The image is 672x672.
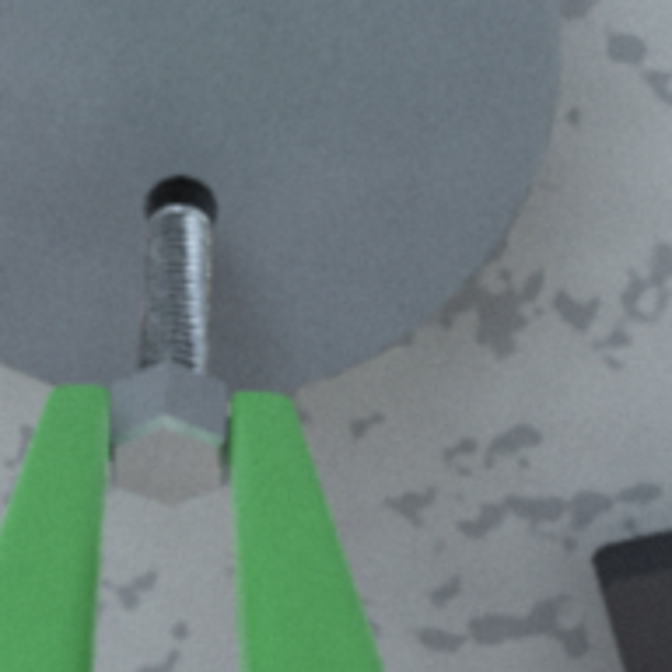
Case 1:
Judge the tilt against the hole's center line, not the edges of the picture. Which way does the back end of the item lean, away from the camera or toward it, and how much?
Away from the camera, 15 degrees.
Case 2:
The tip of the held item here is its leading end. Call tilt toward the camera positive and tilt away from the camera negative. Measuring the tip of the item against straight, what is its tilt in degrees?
+15°
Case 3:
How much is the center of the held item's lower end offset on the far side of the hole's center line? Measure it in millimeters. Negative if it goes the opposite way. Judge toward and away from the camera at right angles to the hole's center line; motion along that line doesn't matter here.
0
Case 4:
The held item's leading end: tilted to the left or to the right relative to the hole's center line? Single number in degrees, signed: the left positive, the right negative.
1
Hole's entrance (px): [181, 209]
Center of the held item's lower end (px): [179, 227]
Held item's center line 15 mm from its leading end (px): [173, 357]
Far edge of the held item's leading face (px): [177, 250]
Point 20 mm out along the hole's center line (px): [172, 331]
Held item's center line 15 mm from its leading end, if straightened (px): [172, 320]
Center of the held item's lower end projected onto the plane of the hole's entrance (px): [180, 210]
